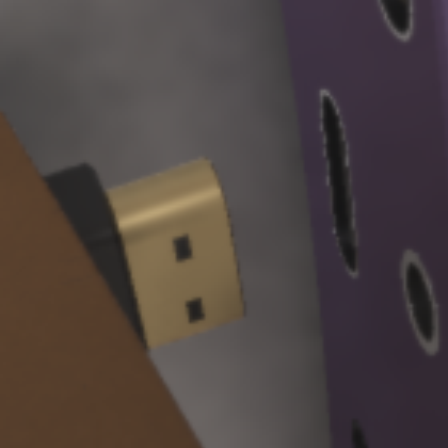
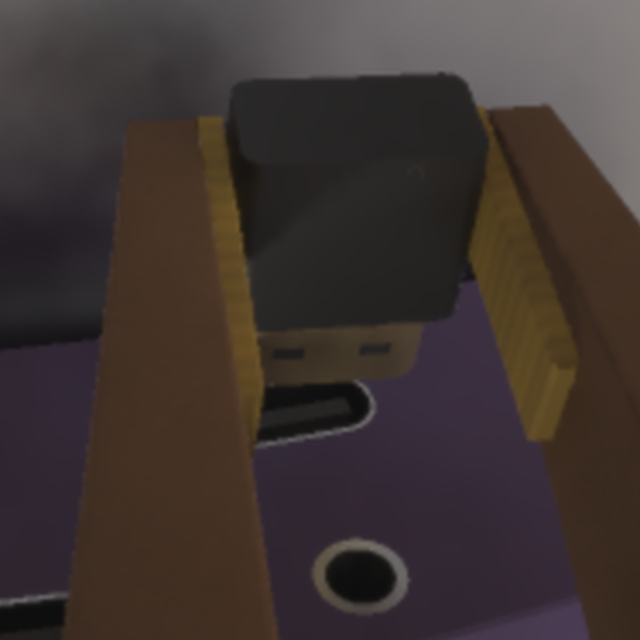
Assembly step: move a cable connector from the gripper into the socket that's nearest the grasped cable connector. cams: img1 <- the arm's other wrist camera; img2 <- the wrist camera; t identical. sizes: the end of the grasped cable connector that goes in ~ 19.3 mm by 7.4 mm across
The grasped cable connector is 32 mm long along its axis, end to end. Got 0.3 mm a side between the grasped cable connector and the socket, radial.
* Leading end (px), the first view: [226, 239]
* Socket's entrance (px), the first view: [340, 184]
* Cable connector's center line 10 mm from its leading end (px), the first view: [129, 272]
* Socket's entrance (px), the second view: [283, 411]
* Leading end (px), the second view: [320, 357]
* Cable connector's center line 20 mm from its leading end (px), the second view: [344, 214]
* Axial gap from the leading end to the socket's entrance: 0.0133 m
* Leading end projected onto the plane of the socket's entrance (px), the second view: [300, 442]
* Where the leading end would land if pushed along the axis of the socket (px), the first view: [354, 203]

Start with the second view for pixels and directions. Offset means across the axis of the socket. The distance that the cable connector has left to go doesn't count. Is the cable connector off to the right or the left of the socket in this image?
The right

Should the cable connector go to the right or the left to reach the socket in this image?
The left

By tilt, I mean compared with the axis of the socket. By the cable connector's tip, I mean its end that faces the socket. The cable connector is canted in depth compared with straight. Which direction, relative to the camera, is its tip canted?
Away from the camera

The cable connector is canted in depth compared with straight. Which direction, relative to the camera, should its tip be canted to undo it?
Toward the camera

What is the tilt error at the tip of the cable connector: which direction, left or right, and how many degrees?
Right, 2°

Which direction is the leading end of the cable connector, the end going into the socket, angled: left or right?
right

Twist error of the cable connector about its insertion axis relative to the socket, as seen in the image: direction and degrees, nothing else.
clockwise 12°

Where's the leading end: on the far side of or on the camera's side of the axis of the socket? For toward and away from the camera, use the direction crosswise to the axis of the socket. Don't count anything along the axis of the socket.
Camera's side

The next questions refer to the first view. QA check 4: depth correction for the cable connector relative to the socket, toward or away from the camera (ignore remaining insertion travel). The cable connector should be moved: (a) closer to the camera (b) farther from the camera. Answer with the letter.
b
